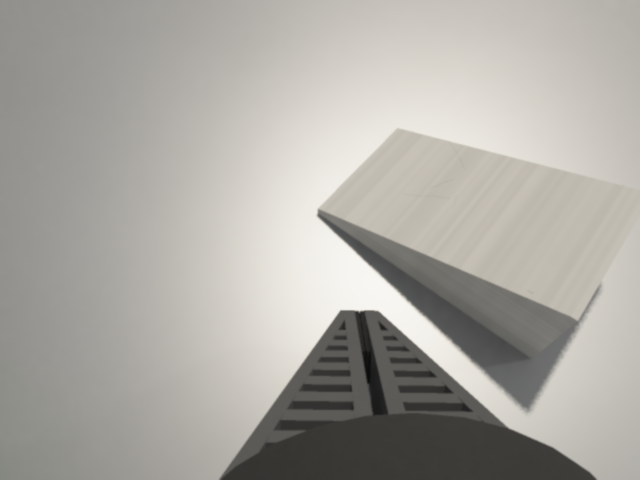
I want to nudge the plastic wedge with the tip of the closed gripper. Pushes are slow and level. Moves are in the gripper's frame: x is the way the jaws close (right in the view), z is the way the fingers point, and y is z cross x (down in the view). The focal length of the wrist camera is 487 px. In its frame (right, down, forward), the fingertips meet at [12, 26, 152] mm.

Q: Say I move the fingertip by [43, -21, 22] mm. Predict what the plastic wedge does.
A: It slides along with almost no turn.

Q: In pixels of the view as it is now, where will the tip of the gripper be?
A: [482, 242]

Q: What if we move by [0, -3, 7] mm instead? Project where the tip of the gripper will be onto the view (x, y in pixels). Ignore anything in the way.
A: [357, 307]

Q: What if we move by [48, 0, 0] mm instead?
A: [515, 326]
